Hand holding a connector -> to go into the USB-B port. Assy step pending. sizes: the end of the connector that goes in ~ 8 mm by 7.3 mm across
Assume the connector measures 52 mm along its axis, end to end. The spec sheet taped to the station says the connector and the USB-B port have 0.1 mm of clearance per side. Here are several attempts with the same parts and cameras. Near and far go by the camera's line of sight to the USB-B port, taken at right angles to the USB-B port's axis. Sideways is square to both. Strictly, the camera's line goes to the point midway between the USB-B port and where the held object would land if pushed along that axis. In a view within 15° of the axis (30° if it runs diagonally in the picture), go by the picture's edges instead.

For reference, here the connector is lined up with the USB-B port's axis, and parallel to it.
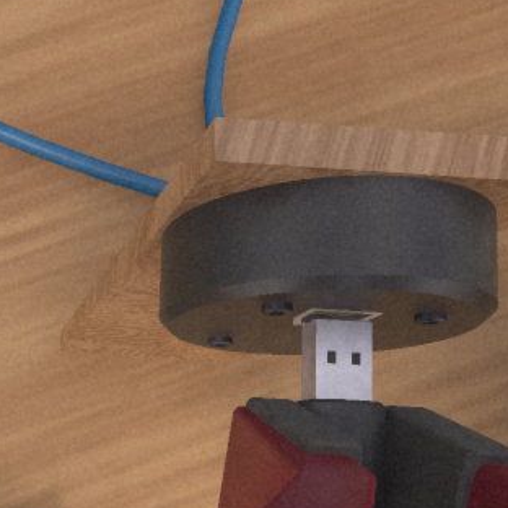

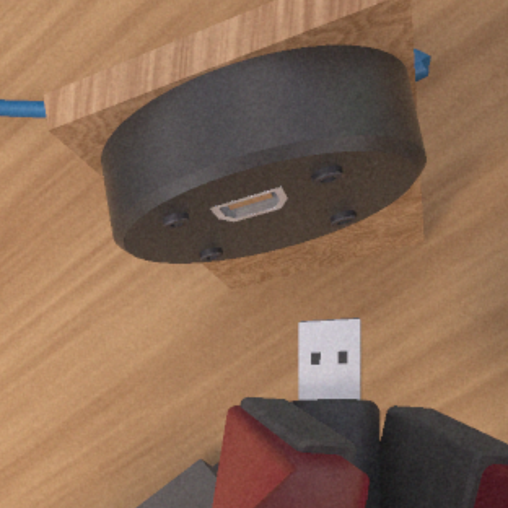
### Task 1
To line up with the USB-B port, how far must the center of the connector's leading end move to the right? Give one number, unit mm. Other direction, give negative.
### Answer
-8
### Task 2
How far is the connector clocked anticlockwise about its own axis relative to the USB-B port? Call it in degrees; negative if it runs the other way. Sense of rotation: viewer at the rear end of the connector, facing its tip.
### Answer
0

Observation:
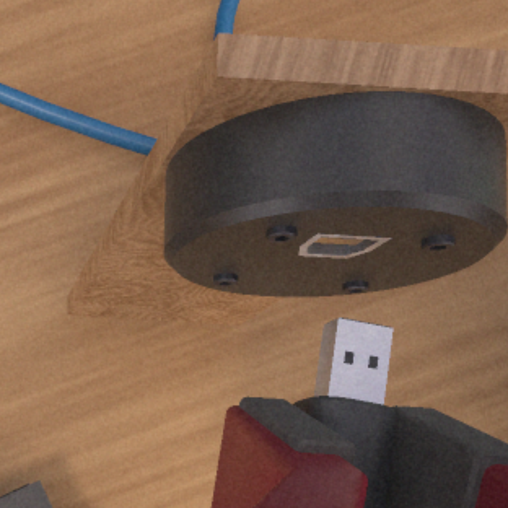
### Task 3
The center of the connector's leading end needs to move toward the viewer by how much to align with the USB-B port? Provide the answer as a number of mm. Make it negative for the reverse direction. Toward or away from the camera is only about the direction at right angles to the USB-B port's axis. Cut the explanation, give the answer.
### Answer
4
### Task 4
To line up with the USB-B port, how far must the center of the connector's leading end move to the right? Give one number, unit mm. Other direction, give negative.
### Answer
-2
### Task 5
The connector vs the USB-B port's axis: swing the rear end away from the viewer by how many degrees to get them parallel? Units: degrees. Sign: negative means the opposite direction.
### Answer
3
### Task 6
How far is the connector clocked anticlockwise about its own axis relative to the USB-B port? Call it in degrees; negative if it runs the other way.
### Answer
-1
